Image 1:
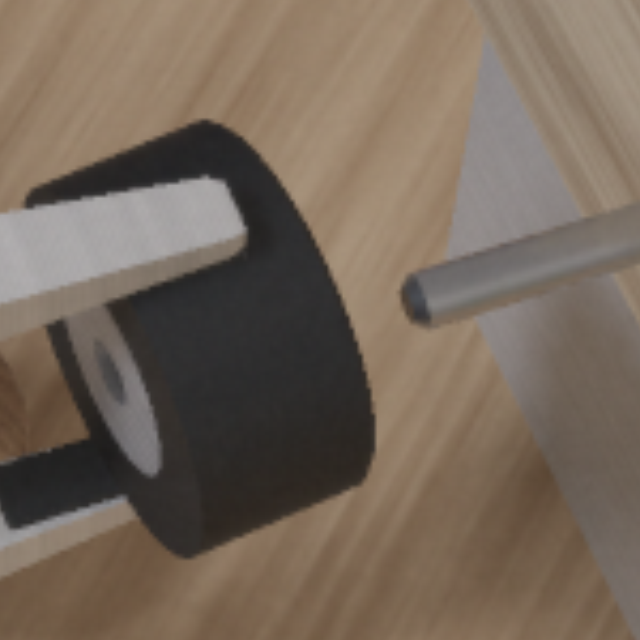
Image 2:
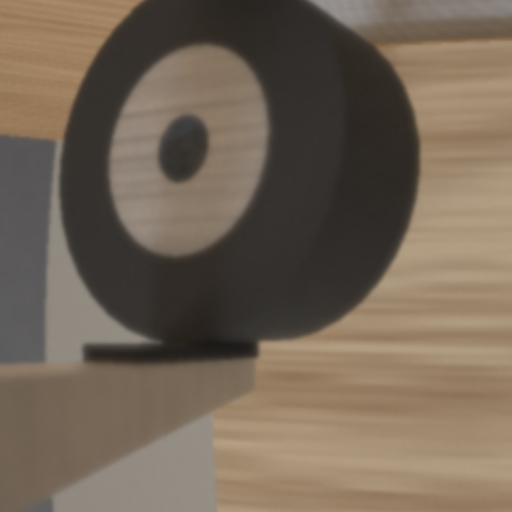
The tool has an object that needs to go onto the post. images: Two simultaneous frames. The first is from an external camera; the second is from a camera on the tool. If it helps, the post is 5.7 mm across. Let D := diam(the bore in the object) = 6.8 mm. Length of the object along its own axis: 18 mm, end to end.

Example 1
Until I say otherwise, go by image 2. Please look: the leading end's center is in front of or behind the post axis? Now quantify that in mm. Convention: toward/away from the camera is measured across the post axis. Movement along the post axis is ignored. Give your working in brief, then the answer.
Image 2: leading end at (279, 177), post at (260, 232)
Image 1: leading end at (282, 300), post at (407, 305)
Let g be the gap along the axis, d the offset away from image 2's camera, and s the offset downward in image 2
s ≈ -7.0 mm
In image 2 it looks -0.6 mm out along the axis: 0.48 g + 0.87 d + 0.06 s = -0.6
In image 1 it looks 11.1 mm out along the axis: 0.96 g - 0.05 d - 0.26 s = 11.1
Solving: g = 9.4 mm, d = -5.4 mm
Final answer: 5.4 mm in front

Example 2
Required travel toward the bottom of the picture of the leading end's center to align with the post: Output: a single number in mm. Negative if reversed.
7.0

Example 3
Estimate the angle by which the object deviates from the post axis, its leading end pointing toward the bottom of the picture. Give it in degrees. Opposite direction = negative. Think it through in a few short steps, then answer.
Leading end at (279, 177)
10 mm back along its center line: (230, 162)
If it were straight, that would be at (238, 161)
The difference has a component of 3.0 px toward the bottom of the picture
At about 9.55 px/mm, that's 3.0 / 9.55 = 0.3 mm
Its tail end leans asin(0.3 / 10) = 2° that way, so its leading end points toward the top of the picture
Final answer: -2

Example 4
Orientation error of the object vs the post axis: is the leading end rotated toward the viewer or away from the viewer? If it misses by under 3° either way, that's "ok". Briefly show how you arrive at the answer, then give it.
If it were straight, the object would be seen about 29° from end-on
It's seen about 35° from end-on
Its tail end leans 35 - 29 = 6° away from the viewer, so its leading end points toward the viewer
Final answer: Toward
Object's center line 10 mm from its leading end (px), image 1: (188, 339)
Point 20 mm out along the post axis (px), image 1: (206, 368)
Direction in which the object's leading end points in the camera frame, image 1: [0.91, -0.35, 0.20]
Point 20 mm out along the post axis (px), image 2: (177, 213)
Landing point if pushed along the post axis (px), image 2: (311, 189)
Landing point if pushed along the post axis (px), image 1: (372, 272)

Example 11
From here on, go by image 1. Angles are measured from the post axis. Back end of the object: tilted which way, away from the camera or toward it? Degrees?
Toward the camera, 3°
